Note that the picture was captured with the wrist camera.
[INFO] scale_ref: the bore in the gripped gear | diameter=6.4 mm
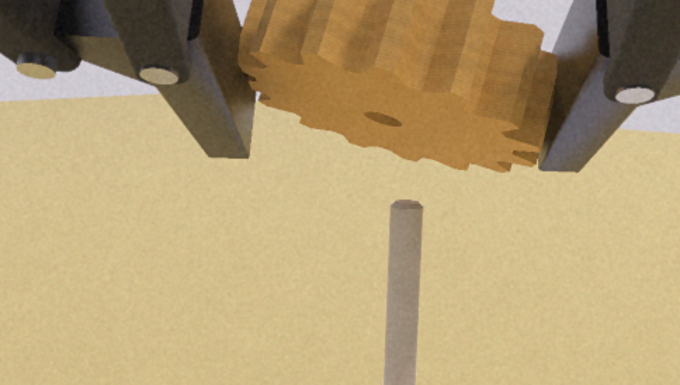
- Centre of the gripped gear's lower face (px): (383, 119)
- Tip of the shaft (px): (406, 201)
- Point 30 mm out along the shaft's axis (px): (414, 13)
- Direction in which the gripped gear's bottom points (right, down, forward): [-0.28, 0.94, -0.21]
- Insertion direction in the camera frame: [-0.04, 0.99, 0.12]
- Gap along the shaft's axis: 13.2 mm
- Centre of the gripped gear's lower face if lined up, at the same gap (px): (410, 120)
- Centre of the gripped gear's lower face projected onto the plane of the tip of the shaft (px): (380, 200)

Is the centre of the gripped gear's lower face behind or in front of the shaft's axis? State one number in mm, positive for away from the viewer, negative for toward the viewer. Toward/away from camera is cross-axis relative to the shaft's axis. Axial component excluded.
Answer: 0.1

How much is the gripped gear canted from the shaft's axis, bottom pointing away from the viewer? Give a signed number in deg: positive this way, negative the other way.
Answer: -20

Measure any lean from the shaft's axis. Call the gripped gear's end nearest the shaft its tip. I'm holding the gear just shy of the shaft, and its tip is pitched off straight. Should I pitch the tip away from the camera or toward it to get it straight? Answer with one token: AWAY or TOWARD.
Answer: AWAY

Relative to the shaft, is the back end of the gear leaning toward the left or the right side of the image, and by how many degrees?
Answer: Toward the right side, 14 degrees
